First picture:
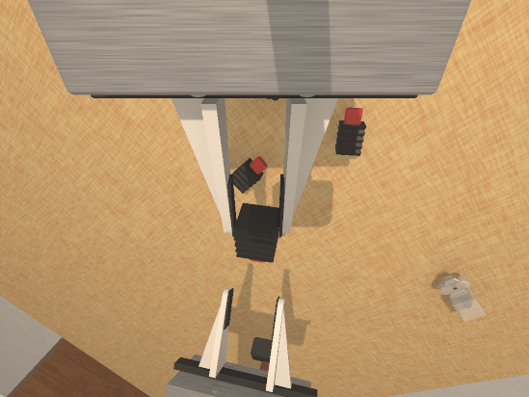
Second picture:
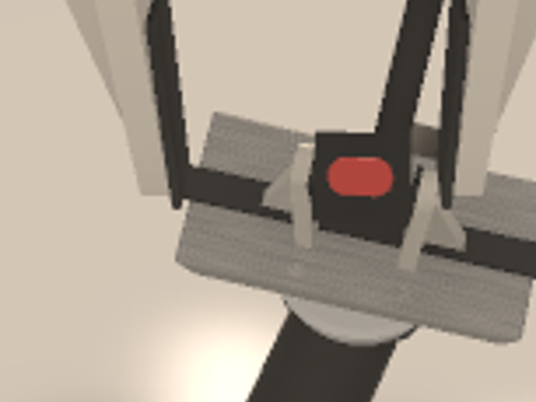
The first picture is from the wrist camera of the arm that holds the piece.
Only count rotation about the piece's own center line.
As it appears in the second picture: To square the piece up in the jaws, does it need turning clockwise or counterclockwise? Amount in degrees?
10.9° clockwise
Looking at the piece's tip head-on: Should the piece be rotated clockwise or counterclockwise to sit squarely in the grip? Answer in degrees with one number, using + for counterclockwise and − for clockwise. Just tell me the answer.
-10.9
